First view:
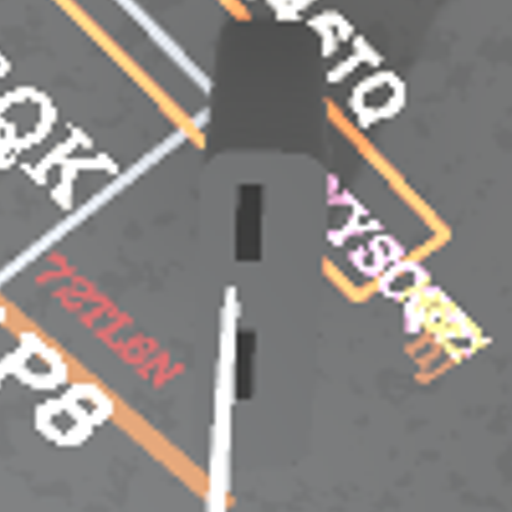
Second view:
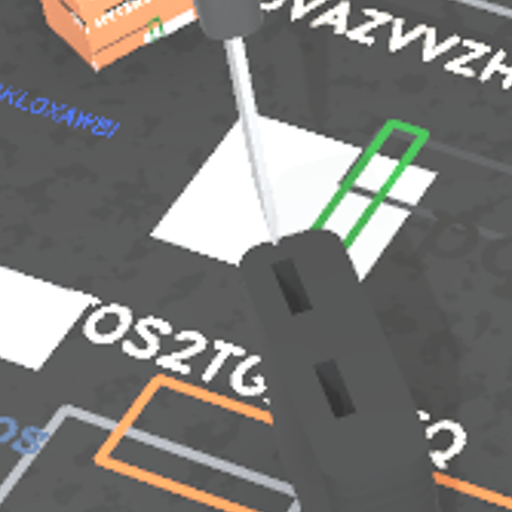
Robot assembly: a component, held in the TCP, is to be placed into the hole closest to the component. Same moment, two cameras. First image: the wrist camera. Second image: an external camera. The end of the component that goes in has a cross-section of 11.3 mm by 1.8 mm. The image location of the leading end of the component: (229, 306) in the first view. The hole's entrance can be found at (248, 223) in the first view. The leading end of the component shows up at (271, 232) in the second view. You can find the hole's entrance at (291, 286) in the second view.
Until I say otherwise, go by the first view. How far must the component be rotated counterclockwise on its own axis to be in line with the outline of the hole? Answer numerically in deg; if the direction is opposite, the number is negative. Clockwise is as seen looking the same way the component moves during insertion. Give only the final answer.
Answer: 2.7
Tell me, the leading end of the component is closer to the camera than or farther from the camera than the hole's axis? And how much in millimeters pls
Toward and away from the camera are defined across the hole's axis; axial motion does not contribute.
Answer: farther, 3.0 mm
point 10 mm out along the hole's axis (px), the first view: (247, 258)
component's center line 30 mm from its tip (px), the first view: (220, 441)
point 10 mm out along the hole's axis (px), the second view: (284, 249)
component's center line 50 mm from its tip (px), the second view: (229, 23)
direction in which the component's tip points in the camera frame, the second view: [-0.01, 0.61, 0.80]
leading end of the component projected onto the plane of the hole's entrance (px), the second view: (285, 301)
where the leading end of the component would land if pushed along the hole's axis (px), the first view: (234, 240)
